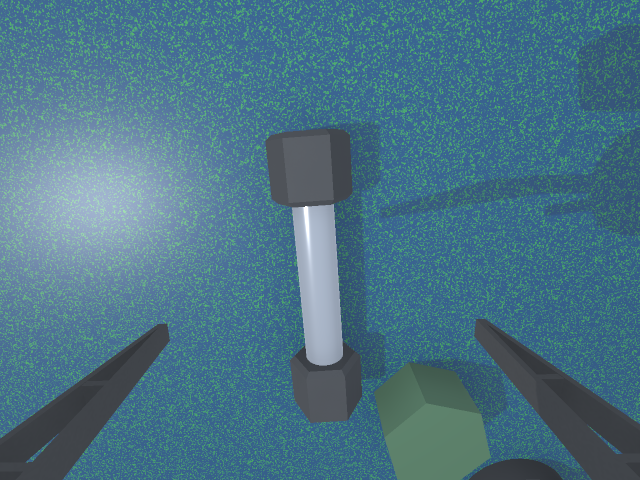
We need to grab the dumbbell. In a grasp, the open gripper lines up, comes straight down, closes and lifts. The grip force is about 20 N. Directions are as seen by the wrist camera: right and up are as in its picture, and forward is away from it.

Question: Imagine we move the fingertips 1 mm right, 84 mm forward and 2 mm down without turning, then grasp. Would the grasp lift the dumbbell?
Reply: No
